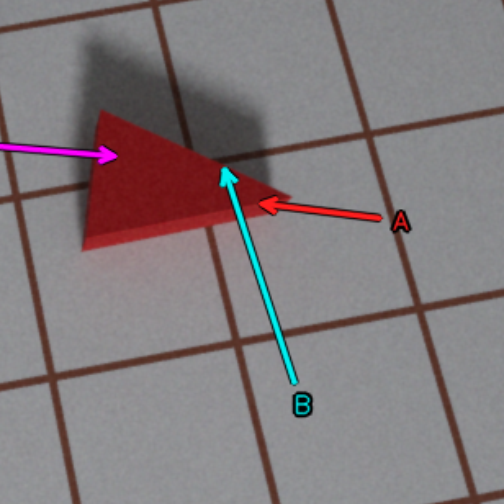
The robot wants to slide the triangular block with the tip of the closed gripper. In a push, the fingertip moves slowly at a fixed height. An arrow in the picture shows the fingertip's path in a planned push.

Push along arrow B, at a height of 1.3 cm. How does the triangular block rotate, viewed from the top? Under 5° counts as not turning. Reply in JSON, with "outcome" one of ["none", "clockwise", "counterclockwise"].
{"outcome": "counterclockwise"}
